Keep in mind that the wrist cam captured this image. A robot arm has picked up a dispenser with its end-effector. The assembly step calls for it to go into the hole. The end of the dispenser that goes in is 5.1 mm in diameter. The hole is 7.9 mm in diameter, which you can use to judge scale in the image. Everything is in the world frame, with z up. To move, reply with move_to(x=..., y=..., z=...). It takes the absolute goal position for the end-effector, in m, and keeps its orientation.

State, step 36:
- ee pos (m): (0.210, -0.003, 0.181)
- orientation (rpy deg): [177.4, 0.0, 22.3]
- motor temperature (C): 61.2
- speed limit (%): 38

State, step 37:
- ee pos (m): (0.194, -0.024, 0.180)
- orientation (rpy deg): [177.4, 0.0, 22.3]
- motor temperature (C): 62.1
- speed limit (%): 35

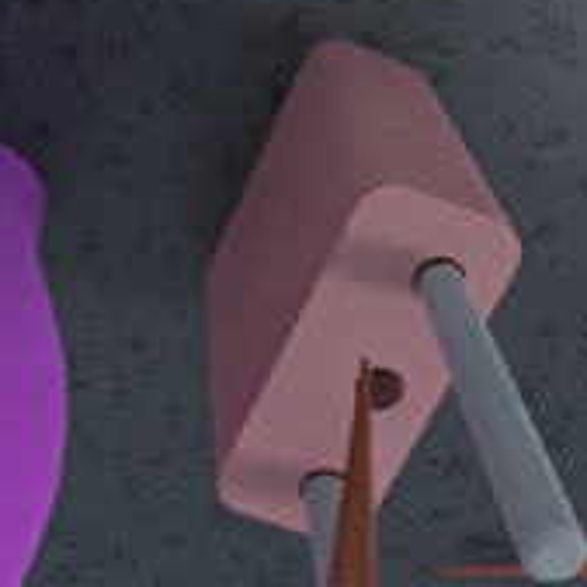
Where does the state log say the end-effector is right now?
(0.194, -0.024, 0.180)

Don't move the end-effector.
move_to(x=0.194, y=-0.024, z=0.180)
